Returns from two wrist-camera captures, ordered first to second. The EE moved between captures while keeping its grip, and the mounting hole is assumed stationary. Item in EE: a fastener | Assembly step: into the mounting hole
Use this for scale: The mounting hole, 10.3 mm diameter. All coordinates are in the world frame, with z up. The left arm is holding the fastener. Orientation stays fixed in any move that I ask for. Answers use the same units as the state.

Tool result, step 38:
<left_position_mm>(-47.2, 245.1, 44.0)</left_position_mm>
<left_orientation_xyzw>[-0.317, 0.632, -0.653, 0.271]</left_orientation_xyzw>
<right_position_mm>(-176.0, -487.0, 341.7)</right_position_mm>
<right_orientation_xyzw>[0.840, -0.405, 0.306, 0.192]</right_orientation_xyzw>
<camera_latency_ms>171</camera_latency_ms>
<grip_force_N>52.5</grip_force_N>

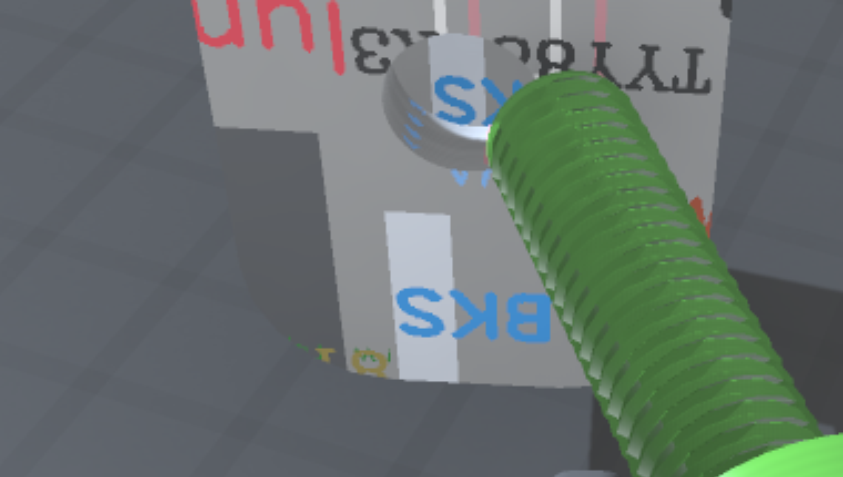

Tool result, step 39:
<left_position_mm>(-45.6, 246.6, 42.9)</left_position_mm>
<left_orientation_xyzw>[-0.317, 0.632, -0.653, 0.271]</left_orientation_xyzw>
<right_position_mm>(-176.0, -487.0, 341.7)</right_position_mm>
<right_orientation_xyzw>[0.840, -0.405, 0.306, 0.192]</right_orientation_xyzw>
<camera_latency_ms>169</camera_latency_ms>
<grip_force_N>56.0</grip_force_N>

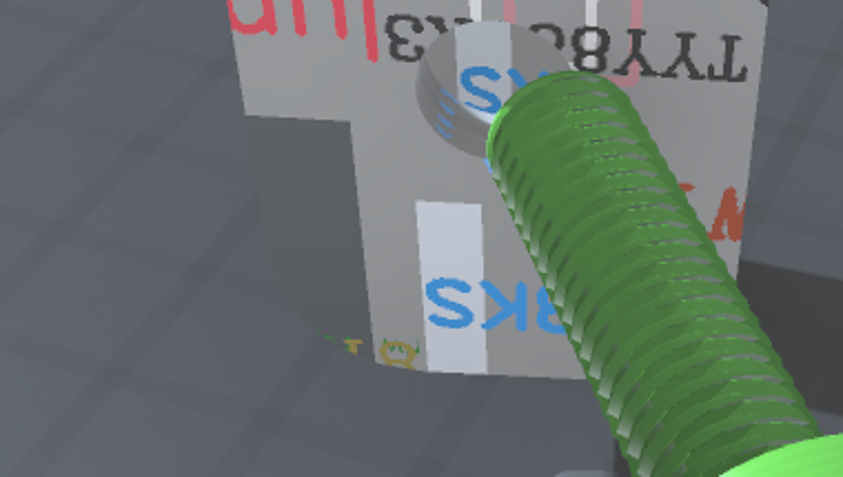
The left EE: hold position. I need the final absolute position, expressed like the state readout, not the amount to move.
(-45.6, 246.6, 42.9)
